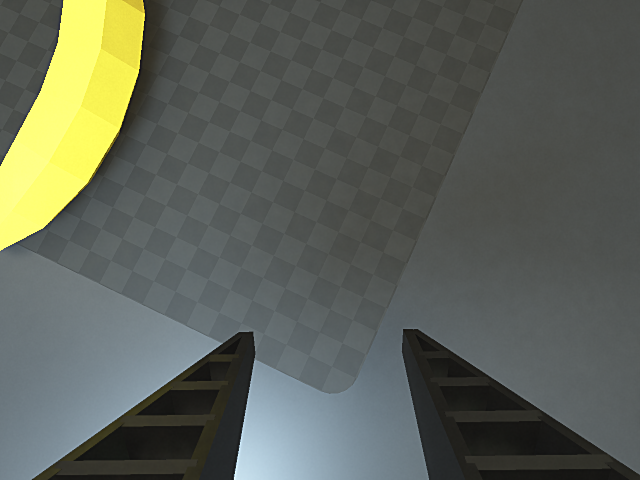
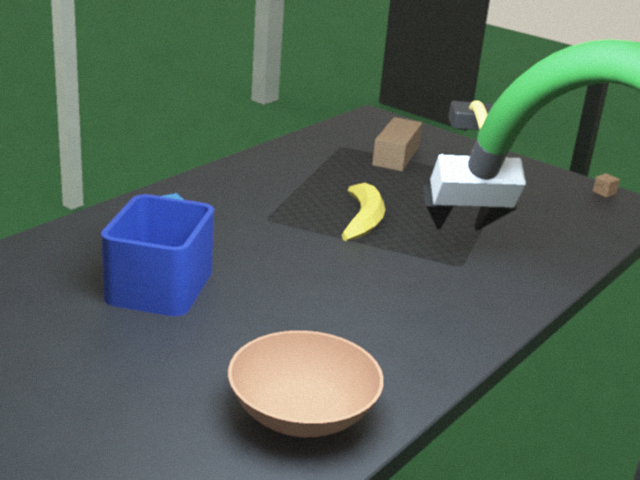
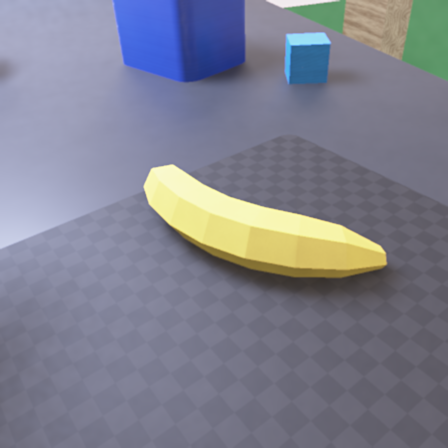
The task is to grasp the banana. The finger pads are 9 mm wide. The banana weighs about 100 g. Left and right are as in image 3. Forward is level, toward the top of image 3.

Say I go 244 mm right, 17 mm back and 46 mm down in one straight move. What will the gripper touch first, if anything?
The banana
